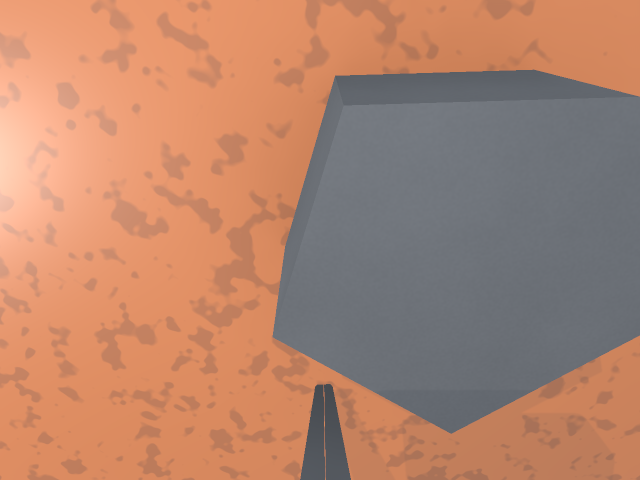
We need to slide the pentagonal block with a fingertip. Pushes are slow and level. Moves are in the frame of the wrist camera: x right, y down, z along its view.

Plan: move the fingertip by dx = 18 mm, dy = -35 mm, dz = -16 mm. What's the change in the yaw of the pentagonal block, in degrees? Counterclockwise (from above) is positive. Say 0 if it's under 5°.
0

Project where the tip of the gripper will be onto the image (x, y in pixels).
(386, 284)

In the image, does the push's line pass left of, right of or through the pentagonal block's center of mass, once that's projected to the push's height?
Through it
